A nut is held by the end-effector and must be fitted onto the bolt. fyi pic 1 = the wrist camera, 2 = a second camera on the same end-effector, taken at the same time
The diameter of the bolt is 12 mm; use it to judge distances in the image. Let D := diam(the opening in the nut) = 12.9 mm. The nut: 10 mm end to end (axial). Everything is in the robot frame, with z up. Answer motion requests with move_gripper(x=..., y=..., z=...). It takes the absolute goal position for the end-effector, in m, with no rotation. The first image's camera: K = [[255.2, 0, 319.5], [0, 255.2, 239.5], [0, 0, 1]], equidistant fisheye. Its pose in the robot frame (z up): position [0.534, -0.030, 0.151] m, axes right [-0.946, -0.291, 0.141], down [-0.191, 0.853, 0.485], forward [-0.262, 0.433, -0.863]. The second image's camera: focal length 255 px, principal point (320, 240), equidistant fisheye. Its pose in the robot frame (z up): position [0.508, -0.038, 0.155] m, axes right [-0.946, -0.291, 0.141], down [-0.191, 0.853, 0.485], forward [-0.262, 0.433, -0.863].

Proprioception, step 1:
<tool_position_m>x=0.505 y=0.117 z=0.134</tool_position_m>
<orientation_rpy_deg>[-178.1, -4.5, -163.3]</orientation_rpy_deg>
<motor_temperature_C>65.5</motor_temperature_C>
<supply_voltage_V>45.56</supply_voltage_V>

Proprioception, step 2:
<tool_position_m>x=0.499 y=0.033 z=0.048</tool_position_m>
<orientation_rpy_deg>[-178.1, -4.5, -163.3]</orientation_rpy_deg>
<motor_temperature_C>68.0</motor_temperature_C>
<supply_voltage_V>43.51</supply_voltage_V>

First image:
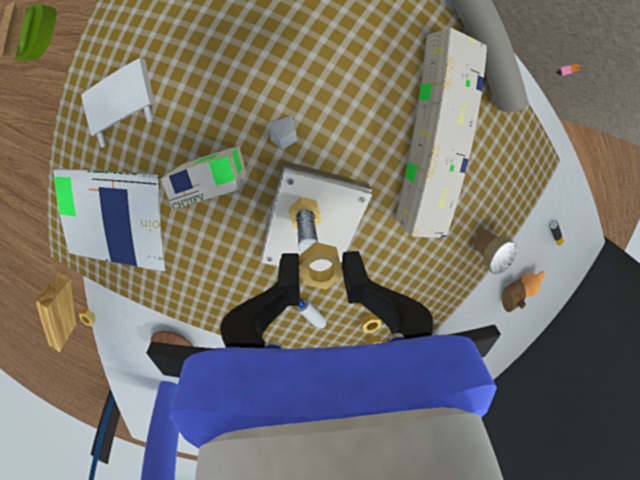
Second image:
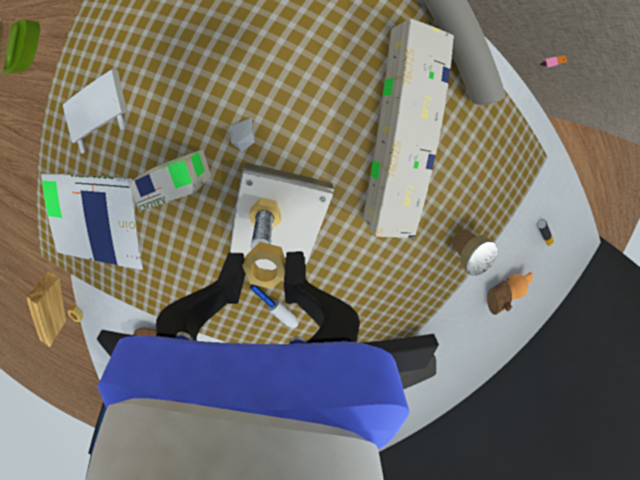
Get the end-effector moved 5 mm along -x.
move_gripper(x=0.494, y=0.033, z=0.048)
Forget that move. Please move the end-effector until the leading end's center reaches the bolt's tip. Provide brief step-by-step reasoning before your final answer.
Now at x=0.499 y=0.033 z=0.048
Move by x=0.004 y=0.002 z=-0.015
x: 0.499 + 0.004 = 0.503
y: 0.033 + 0.002 = 0.035
z: 0.048 - 0.015 = 0.033
Final answer: move_gripper(x=0.503, y=0.035, z=0.033)
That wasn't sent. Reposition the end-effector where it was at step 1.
move_gripper(x=0.505, y=0.117, z=0.134)
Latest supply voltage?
43.51 V
